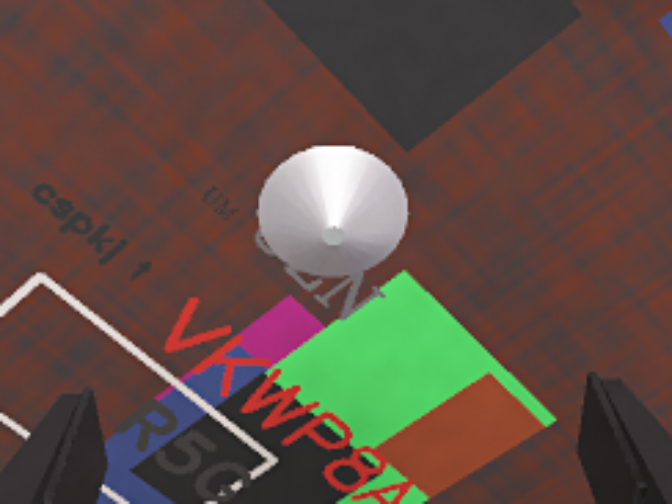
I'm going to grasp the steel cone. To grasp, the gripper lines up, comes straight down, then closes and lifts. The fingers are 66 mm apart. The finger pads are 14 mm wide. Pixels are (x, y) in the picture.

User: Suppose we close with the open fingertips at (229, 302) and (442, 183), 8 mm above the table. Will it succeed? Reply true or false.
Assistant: false
